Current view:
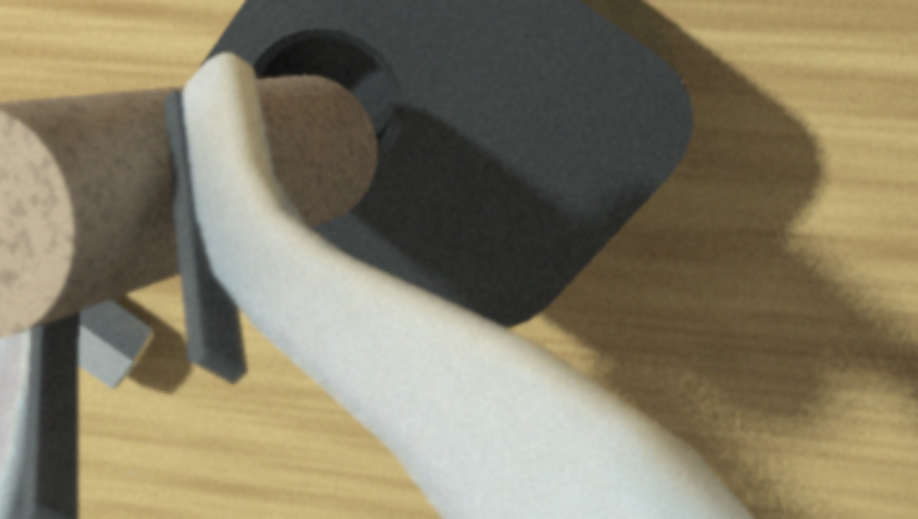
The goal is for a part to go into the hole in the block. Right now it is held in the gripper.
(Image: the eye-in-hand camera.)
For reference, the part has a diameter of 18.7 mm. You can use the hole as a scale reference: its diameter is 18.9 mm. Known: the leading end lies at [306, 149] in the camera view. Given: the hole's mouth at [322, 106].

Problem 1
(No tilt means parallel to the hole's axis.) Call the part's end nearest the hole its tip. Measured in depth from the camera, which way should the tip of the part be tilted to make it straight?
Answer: Toward the camera

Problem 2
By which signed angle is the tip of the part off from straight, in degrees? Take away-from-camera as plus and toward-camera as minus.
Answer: +10°

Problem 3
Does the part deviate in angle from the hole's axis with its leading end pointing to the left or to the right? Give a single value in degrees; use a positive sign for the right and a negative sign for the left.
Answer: 20

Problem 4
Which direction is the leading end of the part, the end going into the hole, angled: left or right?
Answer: right
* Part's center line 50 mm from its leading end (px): [92, 197]
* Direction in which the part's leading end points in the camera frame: [0.46, -0.08, 0.89]
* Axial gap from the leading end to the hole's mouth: 16.1 mm
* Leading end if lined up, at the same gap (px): [306, 149]
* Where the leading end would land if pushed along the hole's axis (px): [322, 106]
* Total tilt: 22°
